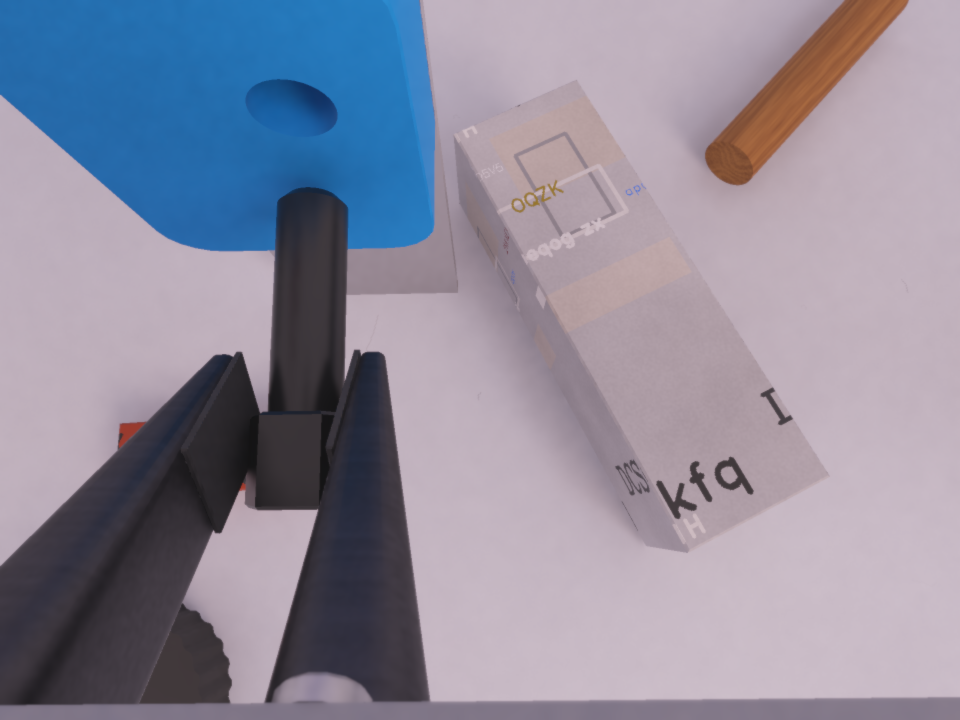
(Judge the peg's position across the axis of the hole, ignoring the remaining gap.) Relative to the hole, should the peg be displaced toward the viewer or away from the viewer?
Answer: Toward the viewer
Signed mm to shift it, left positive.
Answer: 3.6 mm
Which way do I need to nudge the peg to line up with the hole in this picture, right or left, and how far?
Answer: Left, 3.6 mm
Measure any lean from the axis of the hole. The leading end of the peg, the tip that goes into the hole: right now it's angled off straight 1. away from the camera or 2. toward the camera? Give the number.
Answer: 2
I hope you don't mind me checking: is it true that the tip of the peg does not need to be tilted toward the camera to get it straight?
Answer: Yes
